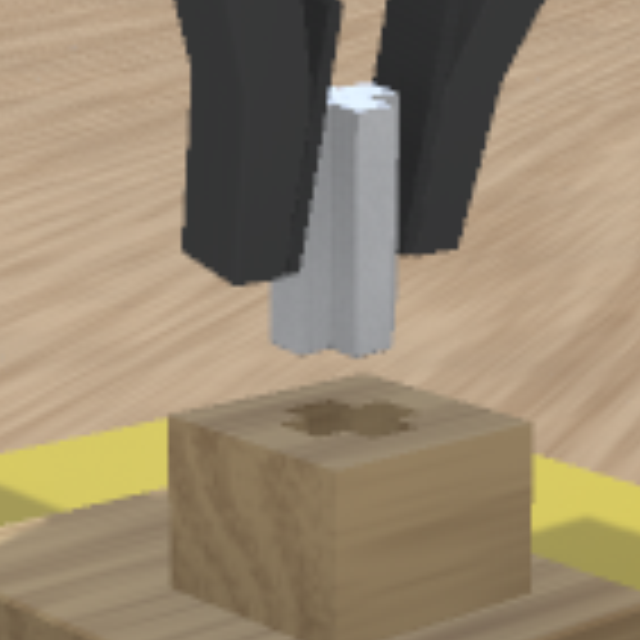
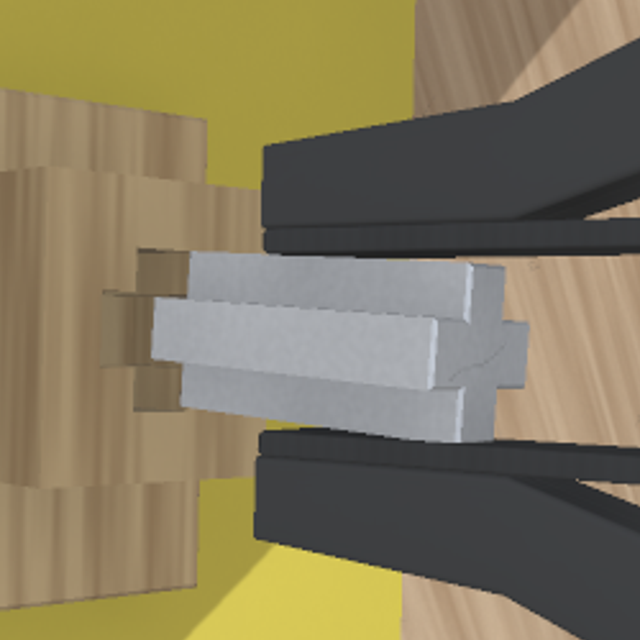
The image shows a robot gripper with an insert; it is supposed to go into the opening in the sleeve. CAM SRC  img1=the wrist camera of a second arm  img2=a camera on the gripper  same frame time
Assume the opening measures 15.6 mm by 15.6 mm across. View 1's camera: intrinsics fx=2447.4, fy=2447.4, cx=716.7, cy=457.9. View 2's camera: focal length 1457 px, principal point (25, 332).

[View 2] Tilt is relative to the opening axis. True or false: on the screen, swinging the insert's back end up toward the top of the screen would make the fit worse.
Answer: False
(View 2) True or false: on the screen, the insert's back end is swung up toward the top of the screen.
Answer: False
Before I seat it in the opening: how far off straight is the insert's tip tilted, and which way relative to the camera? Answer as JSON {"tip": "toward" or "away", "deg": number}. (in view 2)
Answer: {"tip": "toward", "deg": 5}
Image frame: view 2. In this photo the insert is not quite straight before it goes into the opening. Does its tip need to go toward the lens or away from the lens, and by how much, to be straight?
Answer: Away from the lens, 5°
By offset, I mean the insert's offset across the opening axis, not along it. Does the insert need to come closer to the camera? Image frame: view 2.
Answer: No.
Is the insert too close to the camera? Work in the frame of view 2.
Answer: Yes.
